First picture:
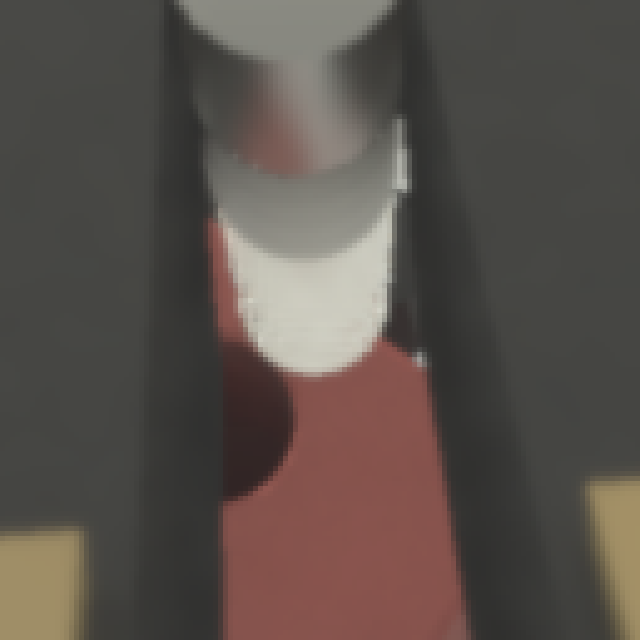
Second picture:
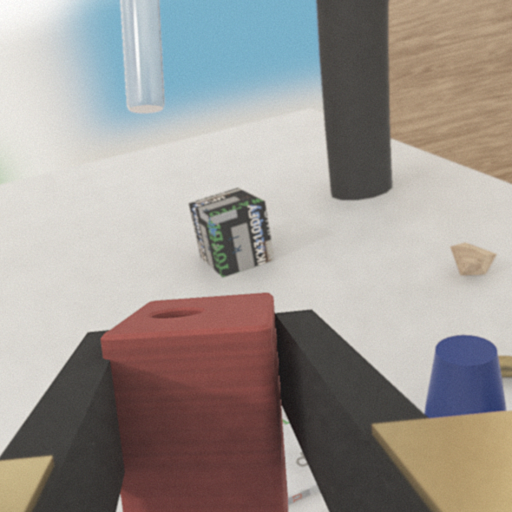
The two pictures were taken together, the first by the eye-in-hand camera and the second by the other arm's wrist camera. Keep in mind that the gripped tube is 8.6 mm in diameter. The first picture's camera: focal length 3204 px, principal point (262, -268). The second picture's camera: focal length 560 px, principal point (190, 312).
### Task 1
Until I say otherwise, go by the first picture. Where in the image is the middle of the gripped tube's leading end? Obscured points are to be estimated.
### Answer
(313, 302)
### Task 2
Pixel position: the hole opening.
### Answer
(211, 418)
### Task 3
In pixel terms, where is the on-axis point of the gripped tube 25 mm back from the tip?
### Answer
(307, 228)
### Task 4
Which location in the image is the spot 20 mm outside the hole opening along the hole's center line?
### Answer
(193, 365)
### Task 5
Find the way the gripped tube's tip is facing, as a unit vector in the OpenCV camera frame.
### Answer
[0.03, 0.32, 0.95]
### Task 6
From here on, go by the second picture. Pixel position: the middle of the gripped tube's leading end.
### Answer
(146, 109)
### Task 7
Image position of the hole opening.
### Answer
(176, 312)
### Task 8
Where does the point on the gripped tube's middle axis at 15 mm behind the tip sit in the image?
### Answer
(142, 40)
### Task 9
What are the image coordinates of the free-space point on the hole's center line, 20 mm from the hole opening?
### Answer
(167, 223)
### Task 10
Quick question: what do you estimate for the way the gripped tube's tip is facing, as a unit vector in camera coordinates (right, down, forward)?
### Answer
[0.05, 0.99, 0.13]
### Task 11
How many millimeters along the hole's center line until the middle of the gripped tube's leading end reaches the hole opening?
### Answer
46.0 mm
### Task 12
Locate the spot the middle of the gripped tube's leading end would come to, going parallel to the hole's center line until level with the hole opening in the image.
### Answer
(166, 307)
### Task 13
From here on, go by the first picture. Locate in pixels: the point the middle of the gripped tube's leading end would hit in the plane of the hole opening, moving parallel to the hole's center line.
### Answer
(332, 438)
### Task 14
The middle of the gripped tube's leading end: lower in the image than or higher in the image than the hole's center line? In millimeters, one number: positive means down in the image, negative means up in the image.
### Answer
1.5
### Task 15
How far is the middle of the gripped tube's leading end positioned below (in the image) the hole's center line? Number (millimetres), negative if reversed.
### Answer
1.5
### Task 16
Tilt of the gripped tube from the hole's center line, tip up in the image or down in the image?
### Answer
Up
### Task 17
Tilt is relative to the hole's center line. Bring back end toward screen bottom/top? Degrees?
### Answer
Toward screen top, 3°
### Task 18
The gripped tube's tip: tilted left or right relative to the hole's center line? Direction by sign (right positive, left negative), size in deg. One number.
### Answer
-1
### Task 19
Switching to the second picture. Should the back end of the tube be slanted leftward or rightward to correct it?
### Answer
It should be slanted leftward.
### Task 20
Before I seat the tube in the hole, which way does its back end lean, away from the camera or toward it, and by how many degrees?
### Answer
Away from the camera, by 2 degrees.
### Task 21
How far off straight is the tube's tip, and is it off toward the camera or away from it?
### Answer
2°, toward the camera
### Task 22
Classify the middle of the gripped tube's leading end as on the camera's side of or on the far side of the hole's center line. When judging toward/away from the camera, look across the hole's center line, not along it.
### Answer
Far side
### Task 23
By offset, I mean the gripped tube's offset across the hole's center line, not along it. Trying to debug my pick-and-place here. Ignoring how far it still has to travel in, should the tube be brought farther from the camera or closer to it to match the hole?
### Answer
Closer
